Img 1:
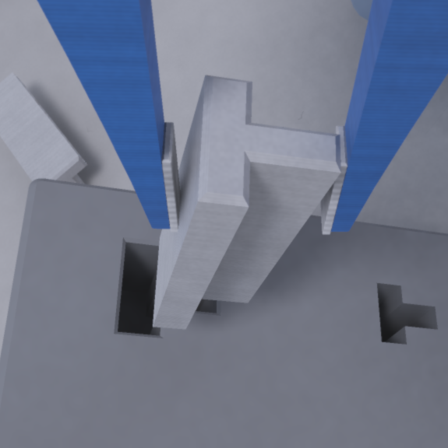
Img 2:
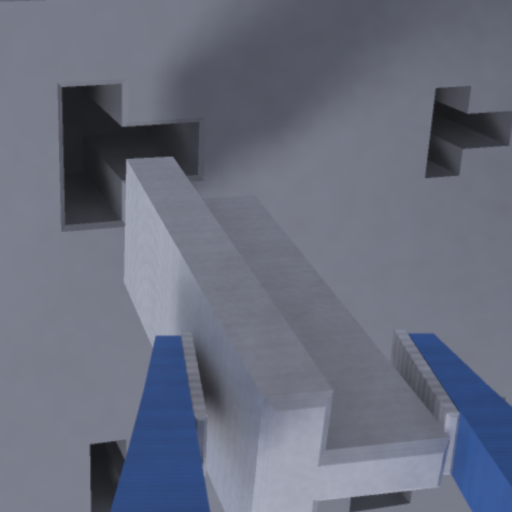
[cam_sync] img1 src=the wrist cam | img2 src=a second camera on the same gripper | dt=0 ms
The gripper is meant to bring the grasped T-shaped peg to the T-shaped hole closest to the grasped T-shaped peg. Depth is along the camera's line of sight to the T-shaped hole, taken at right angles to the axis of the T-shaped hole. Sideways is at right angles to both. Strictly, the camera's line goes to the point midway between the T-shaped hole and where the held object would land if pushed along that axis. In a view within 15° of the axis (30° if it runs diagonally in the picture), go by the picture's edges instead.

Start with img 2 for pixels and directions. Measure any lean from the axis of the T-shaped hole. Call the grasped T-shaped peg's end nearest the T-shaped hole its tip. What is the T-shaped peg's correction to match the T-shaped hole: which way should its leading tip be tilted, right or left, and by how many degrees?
Left, 3 degrees
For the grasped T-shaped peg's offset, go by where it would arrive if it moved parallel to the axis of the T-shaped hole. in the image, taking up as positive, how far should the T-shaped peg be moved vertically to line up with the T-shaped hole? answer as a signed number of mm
+5.2 mm
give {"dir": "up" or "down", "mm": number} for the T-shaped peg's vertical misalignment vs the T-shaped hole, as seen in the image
{"dir": "down", "mm": 5.2}
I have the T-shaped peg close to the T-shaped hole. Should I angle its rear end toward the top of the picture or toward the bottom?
Top
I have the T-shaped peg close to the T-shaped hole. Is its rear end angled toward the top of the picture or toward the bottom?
Bottom
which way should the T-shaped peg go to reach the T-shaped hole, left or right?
left
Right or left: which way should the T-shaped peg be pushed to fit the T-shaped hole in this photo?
It should be pushed to the left.
